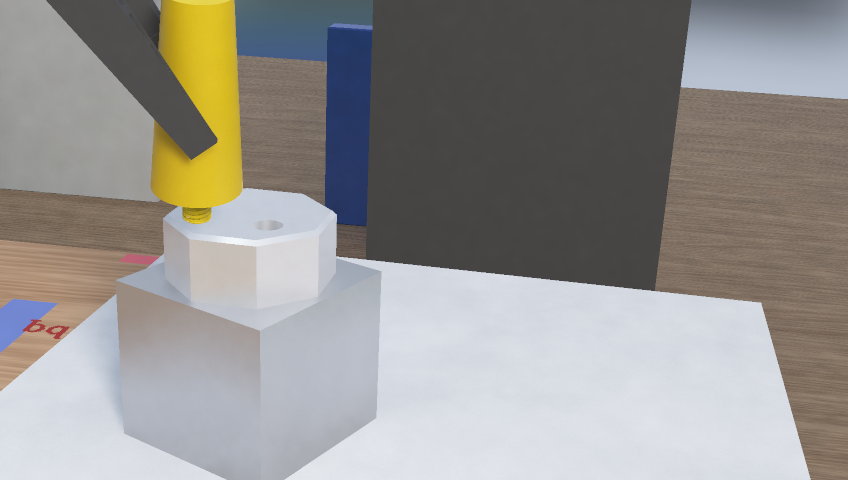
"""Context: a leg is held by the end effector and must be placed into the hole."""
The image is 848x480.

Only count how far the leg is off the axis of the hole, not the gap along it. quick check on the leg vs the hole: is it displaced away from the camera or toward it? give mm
toward the camera, 19 mm
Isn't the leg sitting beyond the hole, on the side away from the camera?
No
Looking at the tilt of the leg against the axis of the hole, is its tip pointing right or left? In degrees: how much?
left, 2°
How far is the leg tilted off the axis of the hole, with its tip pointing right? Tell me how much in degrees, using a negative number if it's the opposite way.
-2
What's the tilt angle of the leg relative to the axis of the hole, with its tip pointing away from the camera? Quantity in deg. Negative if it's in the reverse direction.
+12
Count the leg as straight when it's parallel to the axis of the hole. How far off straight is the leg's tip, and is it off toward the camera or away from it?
12°, away from the camera
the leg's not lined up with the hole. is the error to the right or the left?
to the left
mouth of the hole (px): (267, 225)
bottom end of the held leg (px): (196, 217)
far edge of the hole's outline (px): (267, 220)
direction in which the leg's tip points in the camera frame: [-0.11, 0.85, 0.52]
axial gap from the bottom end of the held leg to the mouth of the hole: 10 mm
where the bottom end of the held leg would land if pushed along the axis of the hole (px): (197, 244)
